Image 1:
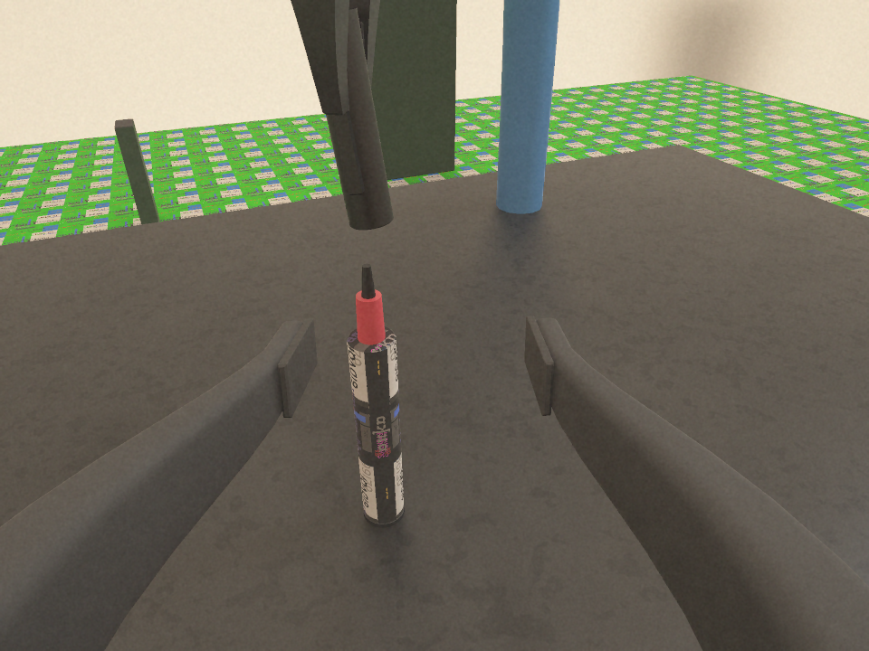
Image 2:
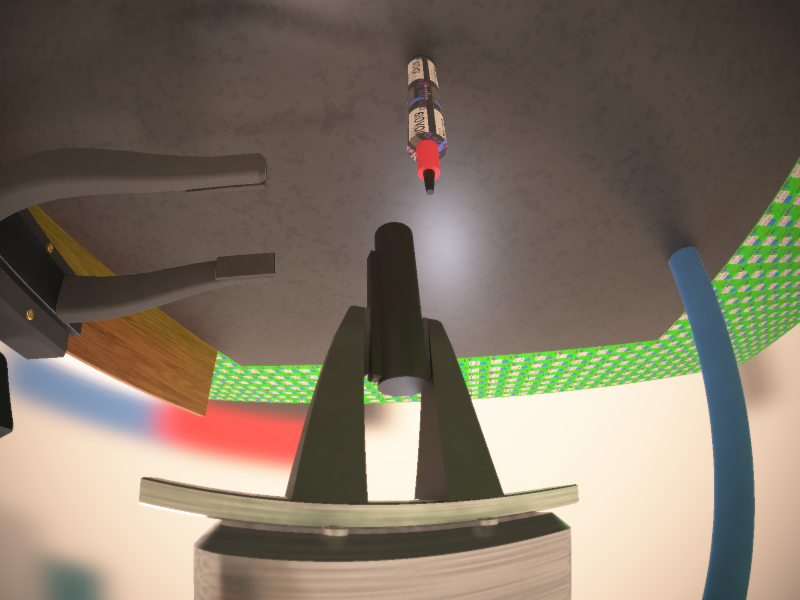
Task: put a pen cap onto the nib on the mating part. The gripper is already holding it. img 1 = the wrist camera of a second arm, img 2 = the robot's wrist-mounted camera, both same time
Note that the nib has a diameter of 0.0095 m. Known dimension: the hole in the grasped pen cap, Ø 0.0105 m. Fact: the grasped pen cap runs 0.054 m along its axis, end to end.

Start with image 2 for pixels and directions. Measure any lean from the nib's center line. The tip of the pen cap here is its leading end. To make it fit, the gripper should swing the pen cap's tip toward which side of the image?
Right

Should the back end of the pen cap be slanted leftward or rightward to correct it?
It should be slanted leftward.

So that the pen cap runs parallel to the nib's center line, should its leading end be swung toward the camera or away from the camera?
toward

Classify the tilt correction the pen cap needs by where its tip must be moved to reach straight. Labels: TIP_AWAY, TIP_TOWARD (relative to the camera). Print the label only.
TIP_TOWARD
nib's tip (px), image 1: (366, 265)
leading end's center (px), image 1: (371, 221)
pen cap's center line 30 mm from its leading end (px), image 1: (350, 113)
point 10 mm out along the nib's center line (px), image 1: (364, 237)
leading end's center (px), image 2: (393, 235)
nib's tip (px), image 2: (430, 192)
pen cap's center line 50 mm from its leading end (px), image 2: (402, 372)
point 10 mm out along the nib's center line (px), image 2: (431, 211)
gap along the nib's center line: 20.4 mm
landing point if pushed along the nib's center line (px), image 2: (395, 194)
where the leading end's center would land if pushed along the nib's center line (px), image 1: (375, 284)

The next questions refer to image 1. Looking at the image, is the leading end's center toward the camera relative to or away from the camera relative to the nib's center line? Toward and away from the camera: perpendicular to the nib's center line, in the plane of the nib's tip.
toward

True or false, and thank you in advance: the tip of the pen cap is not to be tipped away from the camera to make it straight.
False

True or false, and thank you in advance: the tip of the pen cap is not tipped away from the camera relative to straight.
True
